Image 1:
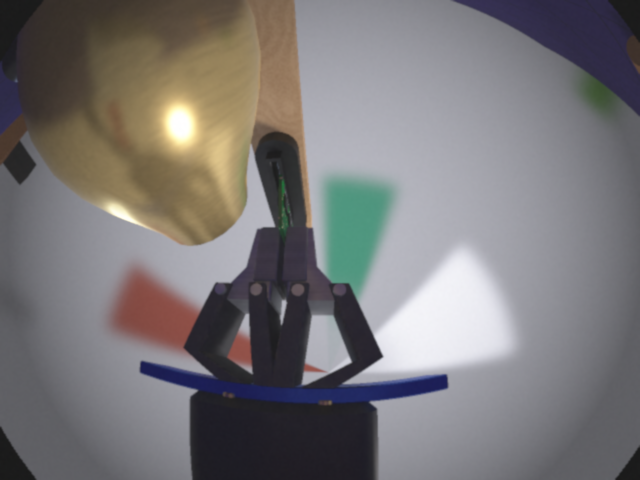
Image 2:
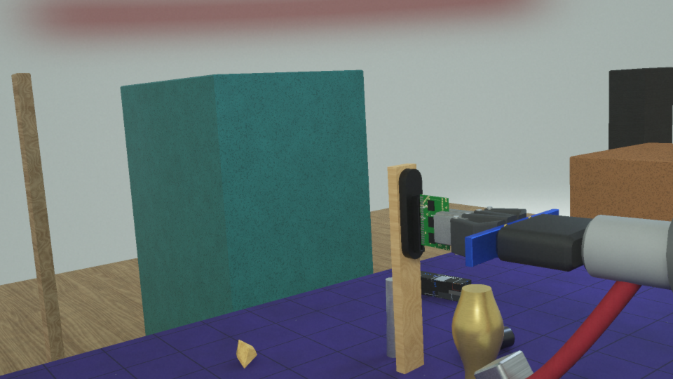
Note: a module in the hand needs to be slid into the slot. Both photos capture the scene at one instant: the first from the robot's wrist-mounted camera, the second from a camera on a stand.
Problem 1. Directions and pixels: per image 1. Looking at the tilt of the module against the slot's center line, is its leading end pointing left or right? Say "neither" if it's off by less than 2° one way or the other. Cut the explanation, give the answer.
Left
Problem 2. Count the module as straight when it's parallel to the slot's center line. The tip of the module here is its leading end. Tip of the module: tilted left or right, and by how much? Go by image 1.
Left by 6°
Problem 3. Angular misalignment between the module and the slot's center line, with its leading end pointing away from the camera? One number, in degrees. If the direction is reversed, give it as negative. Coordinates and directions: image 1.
2
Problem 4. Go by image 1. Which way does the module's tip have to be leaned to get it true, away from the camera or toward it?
Toward
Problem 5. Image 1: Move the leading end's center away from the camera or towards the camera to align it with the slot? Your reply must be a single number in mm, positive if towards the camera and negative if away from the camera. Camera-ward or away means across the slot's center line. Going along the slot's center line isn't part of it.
4.3
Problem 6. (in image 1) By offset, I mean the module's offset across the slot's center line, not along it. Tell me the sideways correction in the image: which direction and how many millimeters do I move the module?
Left, 3.9 mm
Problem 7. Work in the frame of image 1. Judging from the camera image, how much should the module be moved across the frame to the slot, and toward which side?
3.9 mm toward the left
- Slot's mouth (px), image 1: (280, 194)
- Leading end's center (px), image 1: (286, 204)
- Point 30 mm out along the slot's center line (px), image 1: (274, 241)
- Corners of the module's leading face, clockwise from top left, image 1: (279, 174), (282, 174), (293, 227), (290, 227)
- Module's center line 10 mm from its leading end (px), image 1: (287, 218)
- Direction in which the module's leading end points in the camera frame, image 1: [-0.12, -0.84, 0.53]
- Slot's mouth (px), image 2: (421, 224)
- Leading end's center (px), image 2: (421, 219)
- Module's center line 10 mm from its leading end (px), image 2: (429, 221)
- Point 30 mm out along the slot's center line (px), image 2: (449, 228)
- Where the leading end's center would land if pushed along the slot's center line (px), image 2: (418, 219)
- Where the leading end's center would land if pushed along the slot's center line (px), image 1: (287, 200)
